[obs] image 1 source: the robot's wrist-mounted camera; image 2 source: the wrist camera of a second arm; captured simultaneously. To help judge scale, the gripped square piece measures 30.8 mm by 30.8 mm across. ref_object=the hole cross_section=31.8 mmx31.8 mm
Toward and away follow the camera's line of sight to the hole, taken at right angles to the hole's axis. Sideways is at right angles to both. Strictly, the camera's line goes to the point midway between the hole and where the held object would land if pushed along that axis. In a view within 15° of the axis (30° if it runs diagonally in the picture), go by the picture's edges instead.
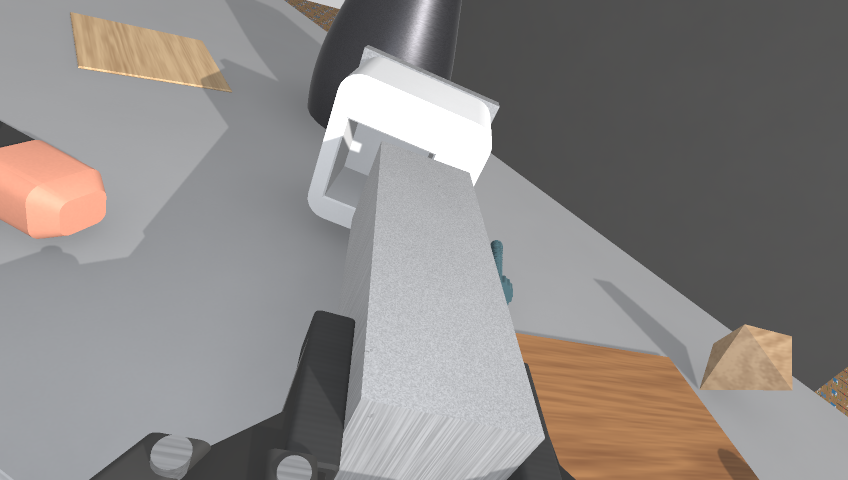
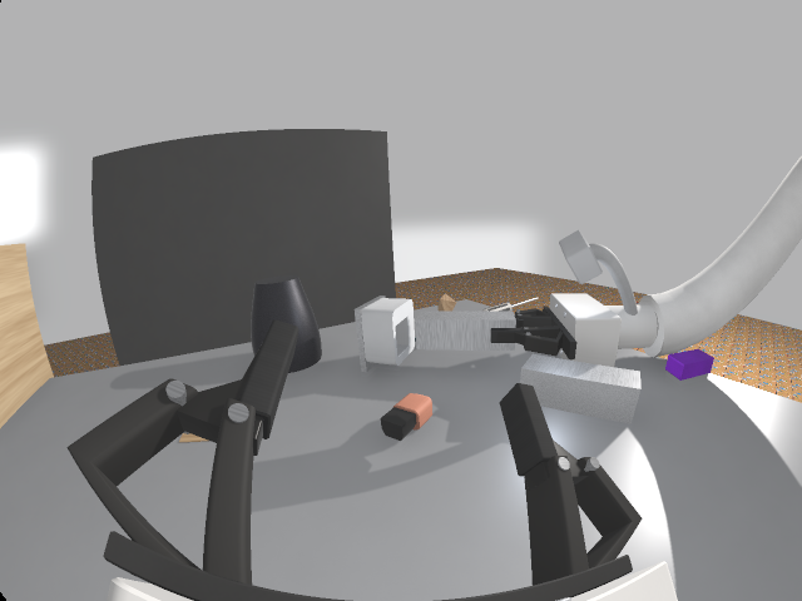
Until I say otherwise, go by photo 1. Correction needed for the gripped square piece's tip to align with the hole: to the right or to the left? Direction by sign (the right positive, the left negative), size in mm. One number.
-13

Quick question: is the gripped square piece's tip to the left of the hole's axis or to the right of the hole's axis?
right

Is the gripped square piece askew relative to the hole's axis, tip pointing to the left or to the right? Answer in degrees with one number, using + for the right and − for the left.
-9.1

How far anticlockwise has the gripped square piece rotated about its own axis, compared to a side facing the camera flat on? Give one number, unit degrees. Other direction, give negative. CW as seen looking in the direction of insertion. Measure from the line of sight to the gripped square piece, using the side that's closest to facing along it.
-23.3
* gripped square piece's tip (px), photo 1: (409, 196)
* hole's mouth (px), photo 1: (376, 176)
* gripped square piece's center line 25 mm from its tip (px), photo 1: (411, 237)
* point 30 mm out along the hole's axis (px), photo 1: (358, 214)
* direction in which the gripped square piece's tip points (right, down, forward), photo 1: [-0.05, -0.57, 0.82]
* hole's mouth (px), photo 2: (402, 336)
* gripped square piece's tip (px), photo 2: (418, 329)
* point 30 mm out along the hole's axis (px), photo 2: (431, 338)
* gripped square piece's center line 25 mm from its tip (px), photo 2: (442, 330)
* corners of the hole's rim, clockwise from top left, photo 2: (395, 326), (407, 316), (409, 345), (397, 357)
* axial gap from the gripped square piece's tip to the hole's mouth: 12 mm
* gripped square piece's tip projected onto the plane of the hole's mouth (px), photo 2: (407, 328)
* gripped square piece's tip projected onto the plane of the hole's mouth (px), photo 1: (413, 181)

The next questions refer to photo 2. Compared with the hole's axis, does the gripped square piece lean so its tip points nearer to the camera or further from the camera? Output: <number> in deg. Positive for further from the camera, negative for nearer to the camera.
-8.5

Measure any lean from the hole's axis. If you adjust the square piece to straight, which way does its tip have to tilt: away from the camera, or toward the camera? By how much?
Away from the camera, 8.5 degrees

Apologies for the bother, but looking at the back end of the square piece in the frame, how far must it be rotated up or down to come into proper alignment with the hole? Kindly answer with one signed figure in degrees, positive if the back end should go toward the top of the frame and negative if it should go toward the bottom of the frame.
-3.1°

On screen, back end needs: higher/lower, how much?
Lower, 3.1°
